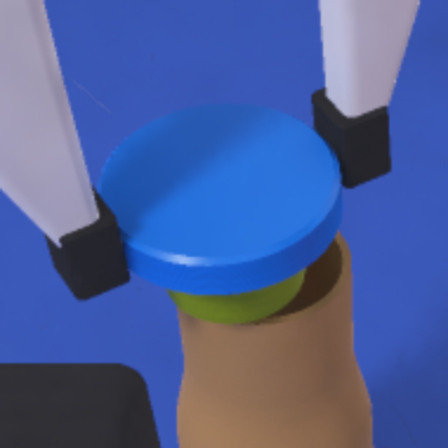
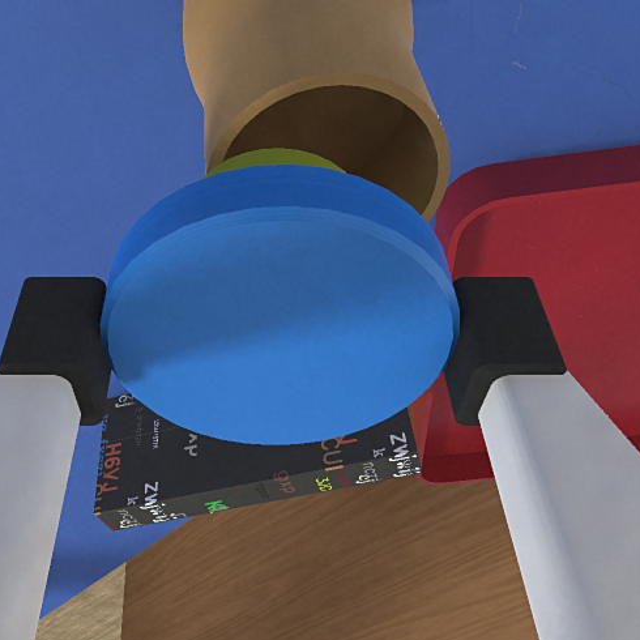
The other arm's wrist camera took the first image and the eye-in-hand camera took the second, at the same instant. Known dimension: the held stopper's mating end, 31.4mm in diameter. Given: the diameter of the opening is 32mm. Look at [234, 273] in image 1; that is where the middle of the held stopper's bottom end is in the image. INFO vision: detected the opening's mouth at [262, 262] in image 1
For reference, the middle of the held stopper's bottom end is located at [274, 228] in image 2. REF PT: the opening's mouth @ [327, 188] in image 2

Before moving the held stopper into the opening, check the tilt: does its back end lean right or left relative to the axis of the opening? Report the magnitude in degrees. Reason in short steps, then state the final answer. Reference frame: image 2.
Leading end at [274, 228]
20 mm back along its center line: [278, 330]
If it were straight, that would be at [286, 330]
The difference has a component of 8.1 px left
At about 7.85 px/mm, that's 8.1 / 7.85 = 1.0 mm
Its back end leans asin(1.0 / 20) = 3° that way, so its leading end points right
Final answer: left, 3°
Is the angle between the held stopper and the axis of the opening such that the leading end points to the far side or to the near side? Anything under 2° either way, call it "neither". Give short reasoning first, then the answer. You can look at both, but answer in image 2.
If it were straight, the held stopper would be seen about 40° from end-on
It's seen about 40° from end-on
Its back end leans 40 - 40 = 0°
Final answer: neither
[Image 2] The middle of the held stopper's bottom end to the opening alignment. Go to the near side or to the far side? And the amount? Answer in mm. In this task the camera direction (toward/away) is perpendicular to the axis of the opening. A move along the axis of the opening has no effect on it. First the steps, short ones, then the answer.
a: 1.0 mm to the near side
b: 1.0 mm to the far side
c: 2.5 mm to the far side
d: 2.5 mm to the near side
Image 2: leading end at [274, 228], opening at [327, 188]
Image 1: leading end at [234, 273], opening at [262, 262]
Let g be the gap along the axis, d the offset away from image 2's camera, and s the offset to the right in image 2
s ≈ -8.4 mm
In image 2 it looks 3.8 mm out along the axis: 0.61 g + 0.79 d + 0.05 s = 3.8
In image 1 it looks -1.9 mm out along the axis: 0.75 g - 0.54 d + 0.39 s = -1.9
Solving: g = 3.7 mm, d = 2.5 mm
Final answer: d
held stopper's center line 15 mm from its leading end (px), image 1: [224, 214]
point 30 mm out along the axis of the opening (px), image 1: [251, 138]
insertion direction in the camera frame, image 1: [-0.05, 0.62, 0.79]
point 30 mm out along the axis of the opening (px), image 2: [358, 346]
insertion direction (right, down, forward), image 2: [-0.05, -0.77, 0.64]
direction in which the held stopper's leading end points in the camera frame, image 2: [0.00, -0.77, 0.64]
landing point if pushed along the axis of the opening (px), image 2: [273, 212]
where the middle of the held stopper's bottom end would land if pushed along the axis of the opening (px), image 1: [236, 287]
